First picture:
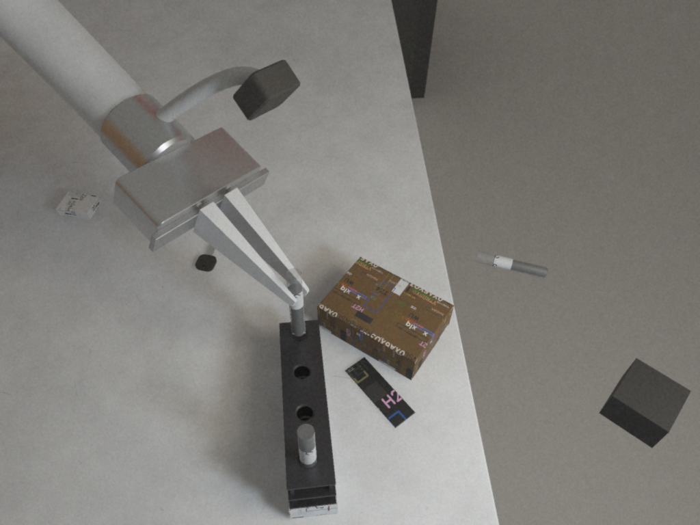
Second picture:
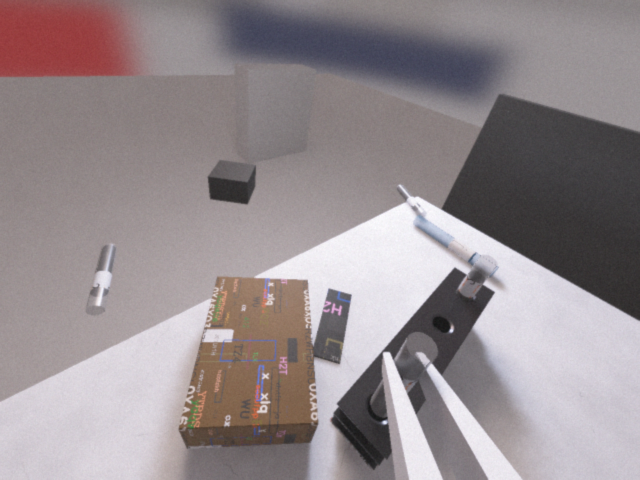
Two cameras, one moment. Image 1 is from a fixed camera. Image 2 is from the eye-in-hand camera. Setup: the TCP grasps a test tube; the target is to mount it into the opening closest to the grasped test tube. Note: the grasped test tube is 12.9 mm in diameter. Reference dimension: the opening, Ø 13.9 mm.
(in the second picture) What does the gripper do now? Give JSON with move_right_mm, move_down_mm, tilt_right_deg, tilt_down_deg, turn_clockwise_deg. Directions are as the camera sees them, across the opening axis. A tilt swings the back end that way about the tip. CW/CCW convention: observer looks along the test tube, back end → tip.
{"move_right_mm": 0.0, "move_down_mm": 0.0, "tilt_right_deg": 0, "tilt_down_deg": 0, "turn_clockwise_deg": 0}
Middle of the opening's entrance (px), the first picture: (299, 335)
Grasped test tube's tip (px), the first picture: (298, 331)
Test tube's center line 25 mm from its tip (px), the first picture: (297, 313)
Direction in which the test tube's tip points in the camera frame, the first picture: [-0.01, 0.71, 0.71]
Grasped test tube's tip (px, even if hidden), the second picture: (380, 405)
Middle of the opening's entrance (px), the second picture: (378, 408)
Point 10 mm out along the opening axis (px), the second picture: (382, 402)
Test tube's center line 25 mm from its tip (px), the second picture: (391, 390)
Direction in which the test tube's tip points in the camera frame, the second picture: [-0.07, 0.74, 0.67]
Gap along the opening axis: 5 mm
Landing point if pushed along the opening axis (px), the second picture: (379, 408)
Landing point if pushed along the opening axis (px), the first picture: (298, 335)
